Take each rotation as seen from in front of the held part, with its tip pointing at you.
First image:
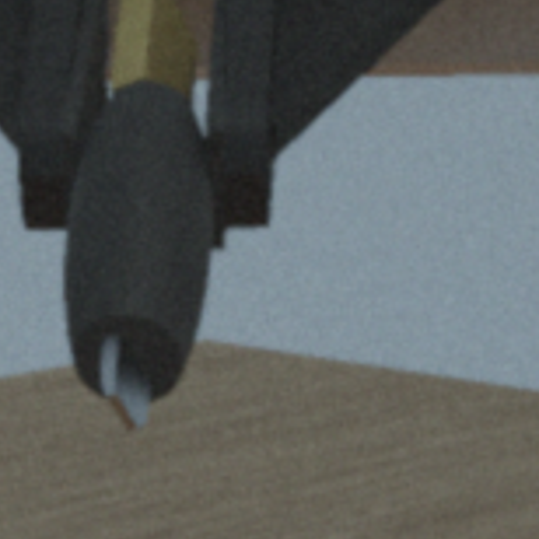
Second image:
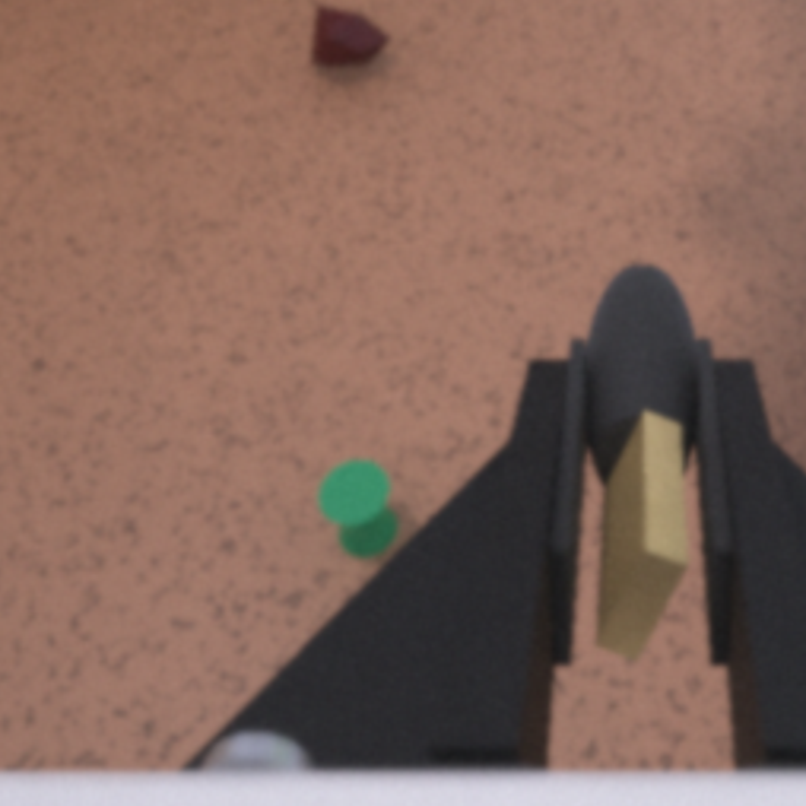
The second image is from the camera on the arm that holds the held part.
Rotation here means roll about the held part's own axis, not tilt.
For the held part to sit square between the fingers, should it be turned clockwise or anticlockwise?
clockwise

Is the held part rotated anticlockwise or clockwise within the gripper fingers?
anticlockwise
